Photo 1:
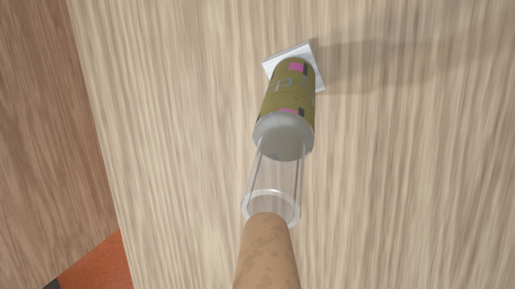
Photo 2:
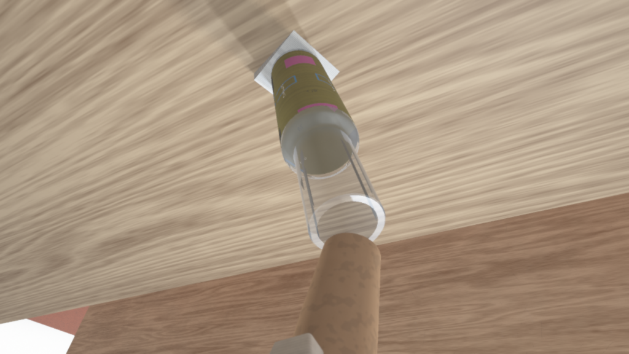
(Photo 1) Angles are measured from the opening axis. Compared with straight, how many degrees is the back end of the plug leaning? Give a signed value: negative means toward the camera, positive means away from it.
-20.5°

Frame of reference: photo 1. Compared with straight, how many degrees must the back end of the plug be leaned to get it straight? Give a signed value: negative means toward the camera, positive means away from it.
+20.5°

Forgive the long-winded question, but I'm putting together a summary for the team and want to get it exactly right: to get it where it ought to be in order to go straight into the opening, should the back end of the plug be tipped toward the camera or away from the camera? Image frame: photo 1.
Away

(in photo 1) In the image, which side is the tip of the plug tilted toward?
Left

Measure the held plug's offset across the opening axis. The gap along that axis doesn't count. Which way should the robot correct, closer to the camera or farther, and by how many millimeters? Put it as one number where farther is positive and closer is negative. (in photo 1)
+1.5 mm

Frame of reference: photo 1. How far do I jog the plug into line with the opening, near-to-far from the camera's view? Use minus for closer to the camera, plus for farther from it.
+1.5 mm

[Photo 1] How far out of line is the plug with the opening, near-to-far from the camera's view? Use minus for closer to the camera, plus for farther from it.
-1.5 mm
